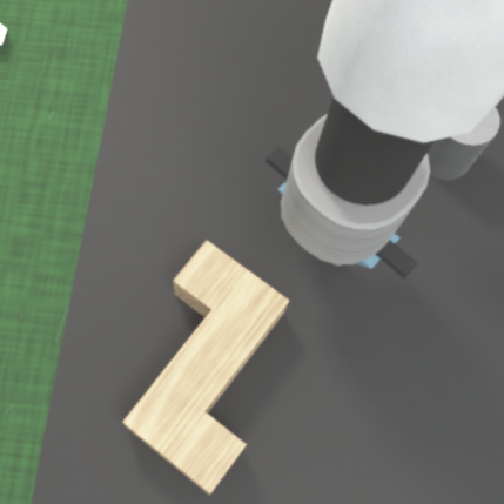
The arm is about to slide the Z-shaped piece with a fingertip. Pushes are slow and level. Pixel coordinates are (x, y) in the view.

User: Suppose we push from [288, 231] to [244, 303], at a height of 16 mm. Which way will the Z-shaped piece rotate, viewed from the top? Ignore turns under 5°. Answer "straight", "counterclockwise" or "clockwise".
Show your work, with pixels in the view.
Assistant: In the view, it goes mostly down.
The center of mass is at [207, 364].
The push's line passes through the center of mass.
Pushing down, through the center of mass, slides it with almost no turn.
Answer: straight
